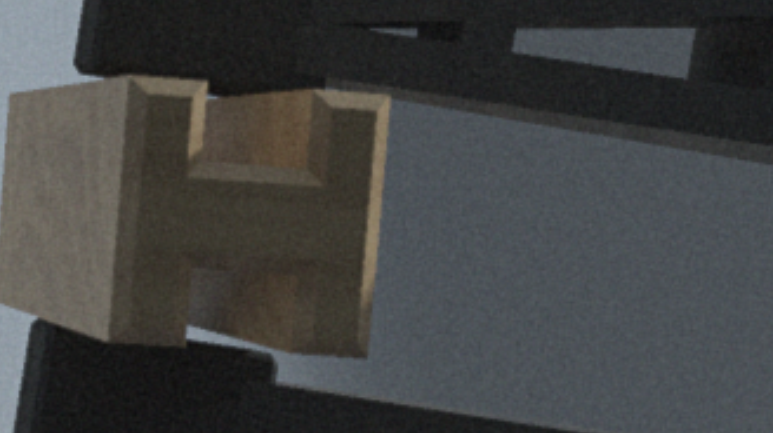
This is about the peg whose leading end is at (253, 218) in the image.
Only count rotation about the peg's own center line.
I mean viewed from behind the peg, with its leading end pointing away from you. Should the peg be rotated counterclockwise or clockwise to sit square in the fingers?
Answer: Counterclockwise
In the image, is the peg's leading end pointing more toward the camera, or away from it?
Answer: Toward
